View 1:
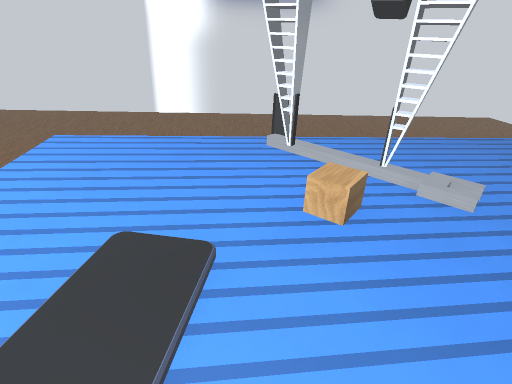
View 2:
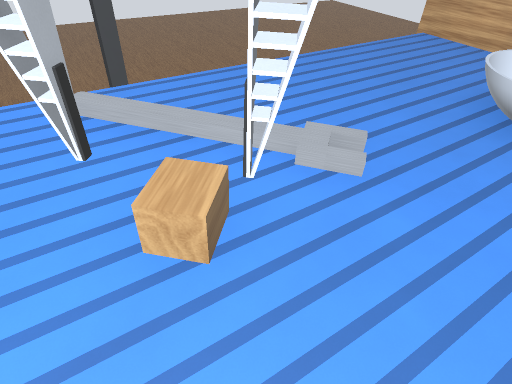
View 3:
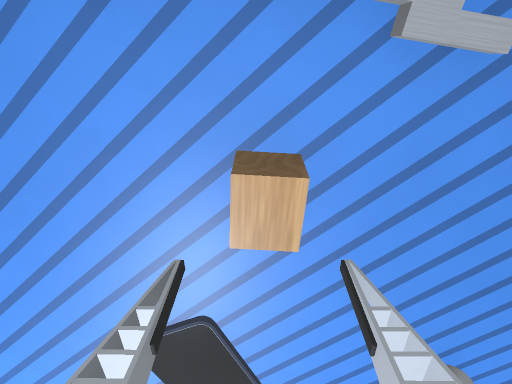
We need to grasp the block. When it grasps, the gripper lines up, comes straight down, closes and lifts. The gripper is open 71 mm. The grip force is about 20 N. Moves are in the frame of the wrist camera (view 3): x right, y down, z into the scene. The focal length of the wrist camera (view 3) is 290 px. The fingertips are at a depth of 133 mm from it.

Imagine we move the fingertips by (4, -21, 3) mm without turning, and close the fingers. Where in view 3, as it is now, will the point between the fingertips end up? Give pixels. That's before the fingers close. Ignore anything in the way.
(269, 218)

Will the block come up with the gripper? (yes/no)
no
